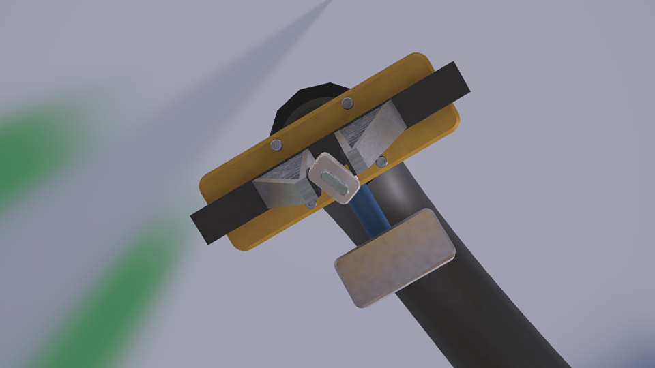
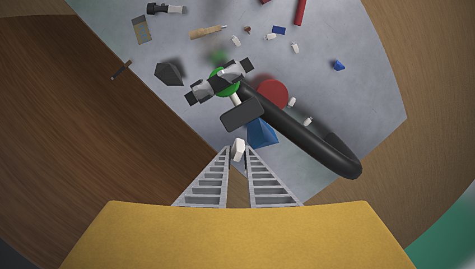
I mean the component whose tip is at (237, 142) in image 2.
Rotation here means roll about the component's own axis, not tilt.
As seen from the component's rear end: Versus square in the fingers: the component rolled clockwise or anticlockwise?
clockwise
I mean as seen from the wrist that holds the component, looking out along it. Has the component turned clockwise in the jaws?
yes
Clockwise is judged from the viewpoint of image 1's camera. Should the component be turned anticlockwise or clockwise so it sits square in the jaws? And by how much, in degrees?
clockwise, 20.9°
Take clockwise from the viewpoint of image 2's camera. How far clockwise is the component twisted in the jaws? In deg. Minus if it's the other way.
+20.9
